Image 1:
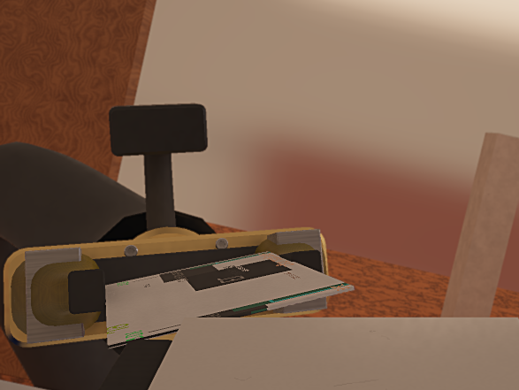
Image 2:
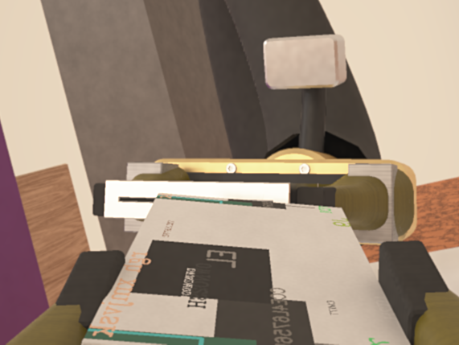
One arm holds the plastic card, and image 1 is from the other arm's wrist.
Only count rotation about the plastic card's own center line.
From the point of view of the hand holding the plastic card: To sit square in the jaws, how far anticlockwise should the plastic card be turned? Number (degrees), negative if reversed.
+7
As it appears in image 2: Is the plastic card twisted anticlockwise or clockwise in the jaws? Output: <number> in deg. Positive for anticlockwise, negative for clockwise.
-7
